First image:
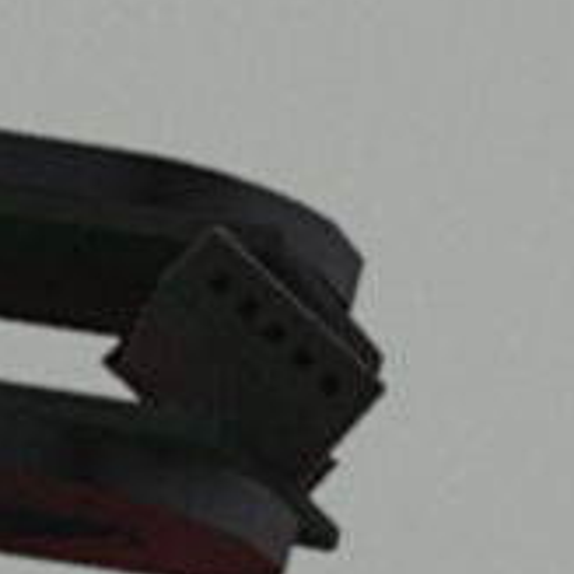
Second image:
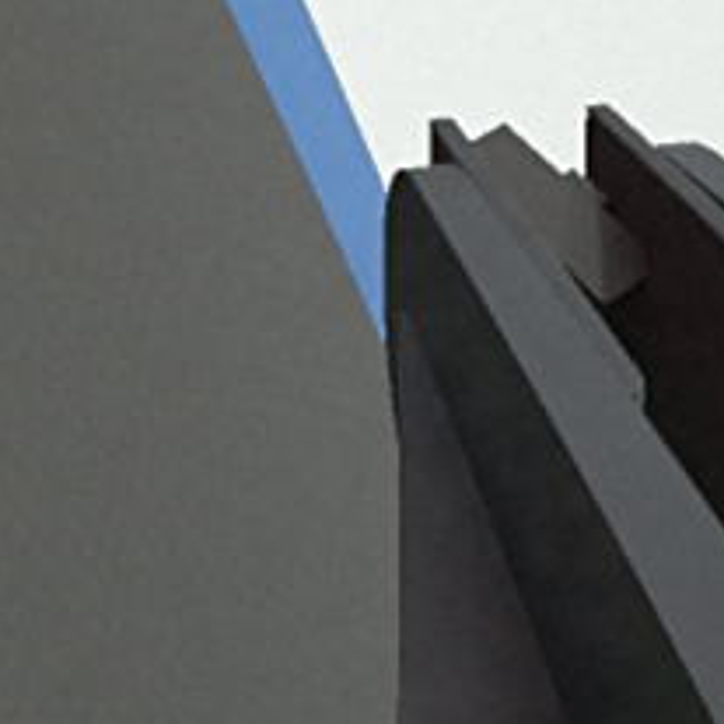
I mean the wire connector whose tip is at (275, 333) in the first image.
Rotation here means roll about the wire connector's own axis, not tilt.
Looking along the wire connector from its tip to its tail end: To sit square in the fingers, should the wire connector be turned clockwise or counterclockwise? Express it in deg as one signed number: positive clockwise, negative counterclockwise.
-28
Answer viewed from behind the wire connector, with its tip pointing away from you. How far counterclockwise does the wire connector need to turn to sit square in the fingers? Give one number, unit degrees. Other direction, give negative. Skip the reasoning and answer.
-28
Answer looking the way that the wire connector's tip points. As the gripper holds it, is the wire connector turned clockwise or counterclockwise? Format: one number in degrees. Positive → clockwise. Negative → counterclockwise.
-28
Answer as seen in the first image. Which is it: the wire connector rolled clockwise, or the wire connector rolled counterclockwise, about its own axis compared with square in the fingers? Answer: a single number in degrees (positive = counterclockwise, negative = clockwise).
-28
